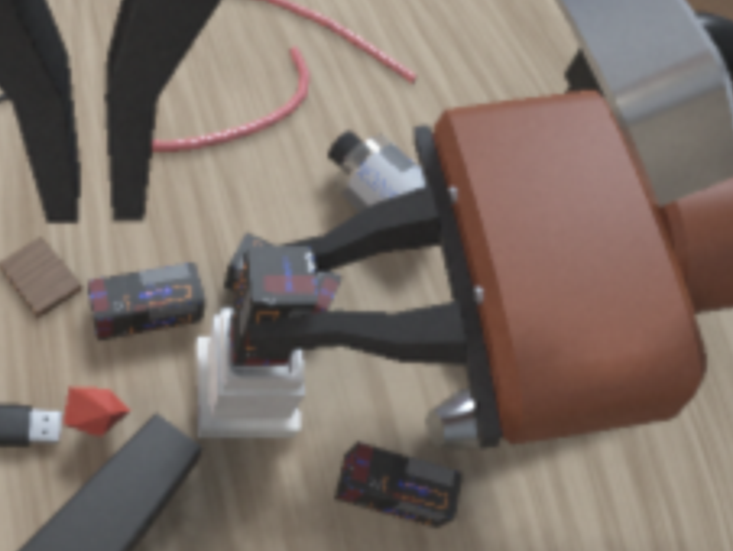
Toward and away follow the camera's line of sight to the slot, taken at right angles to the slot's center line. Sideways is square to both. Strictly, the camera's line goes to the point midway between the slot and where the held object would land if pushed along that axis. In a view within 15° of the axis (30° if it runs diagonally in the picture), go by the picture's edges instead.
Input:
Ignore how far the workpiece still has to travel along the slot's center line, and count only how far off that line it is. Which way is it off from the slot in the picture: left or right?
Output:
Left

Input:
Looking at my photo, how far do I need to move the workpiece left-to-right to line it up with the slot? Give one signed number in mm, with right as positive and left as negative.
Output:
+1.9 mm

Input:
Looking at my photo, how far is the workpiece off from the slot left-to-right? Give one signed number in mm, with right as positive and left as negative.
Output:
-1.9 mm
